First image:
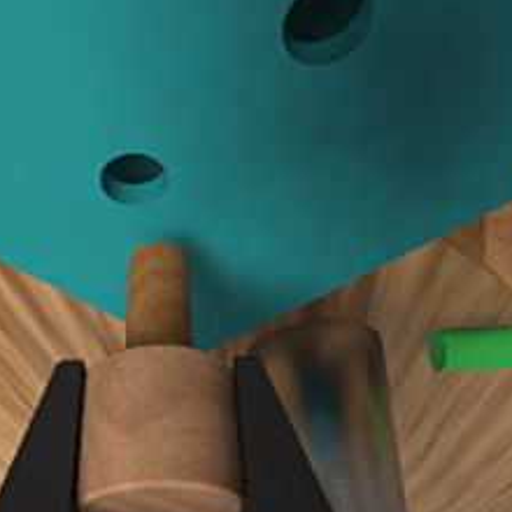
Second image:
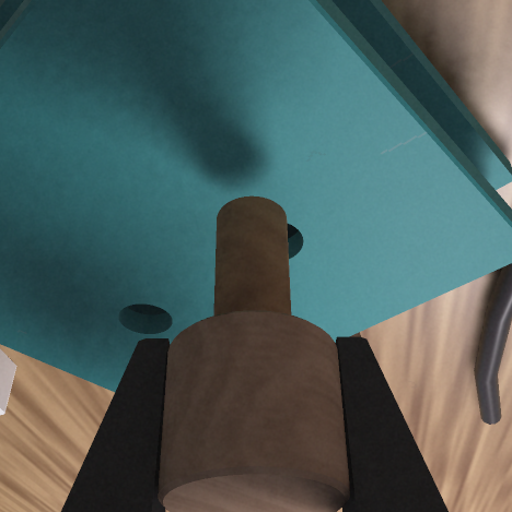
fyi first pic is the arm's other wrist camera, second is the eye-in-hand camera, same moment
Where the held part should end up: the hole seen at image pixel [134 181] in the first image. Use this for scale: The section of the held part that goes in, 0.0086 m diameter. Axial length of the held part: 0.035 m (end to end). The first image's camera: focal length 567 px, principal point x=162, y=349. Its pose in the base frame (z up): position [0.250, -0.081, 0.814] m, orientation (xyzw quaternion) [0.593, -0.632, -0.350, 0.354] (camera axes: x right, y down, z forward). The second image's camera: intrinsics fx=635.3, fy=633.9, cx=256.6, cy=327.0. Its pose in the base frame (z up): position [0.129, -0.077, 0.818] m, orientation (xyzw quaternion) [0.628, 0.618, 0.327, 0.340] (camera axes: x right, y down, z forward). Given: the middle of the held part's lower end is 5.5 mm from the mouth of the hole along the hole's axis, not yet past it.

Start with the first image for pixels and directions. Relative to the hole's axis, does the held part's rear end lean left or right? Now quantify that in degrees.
1.2° left
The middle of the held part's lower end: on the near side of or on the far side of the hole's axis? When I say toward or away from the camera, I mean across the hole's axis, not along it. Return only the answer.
Far side
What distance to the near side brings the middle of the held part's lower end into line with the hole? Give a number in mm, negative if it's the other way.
10.2
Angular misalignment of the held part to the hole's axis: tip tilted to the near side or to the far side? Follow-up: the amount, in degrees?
1.7° to the far side
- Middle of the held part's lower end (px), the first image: x=158, y=263
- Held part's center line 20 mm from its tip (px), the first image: x=159, y=389
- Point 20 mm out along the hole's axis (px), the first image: x=135, y=308
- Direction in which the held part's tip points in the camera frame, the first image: [-0.01, -0.85, 0.53]
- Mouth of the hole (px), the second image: x=271, y=242
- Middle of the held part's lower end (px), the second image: x=251, y=220
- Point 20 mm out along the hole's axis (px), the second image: x=272, y=364
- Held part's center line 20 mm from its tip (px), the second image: x=253, y=363
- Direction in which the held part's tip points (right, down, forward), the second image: [-0.01, -0.85, 0.53]
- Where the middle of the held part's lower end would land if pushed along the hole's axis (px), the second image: x=252, y=188
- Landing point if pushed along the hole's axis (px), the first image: x=157, y=233
